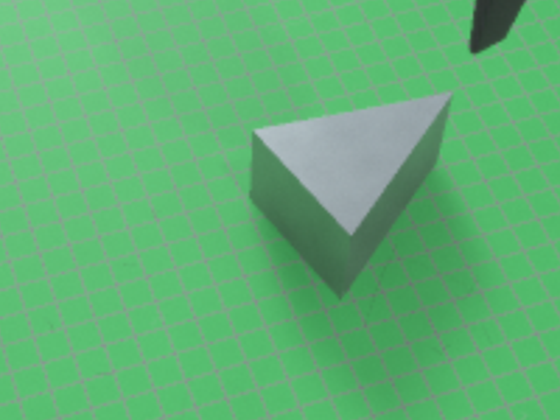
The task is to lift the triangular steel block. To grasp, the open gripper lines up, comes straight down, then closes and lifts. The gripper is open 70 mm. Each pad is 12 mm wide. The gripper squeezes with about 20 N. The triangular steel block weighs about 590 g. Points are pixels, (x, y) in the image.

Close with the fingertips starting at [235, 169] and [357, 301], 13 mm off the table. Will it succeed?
Yes.
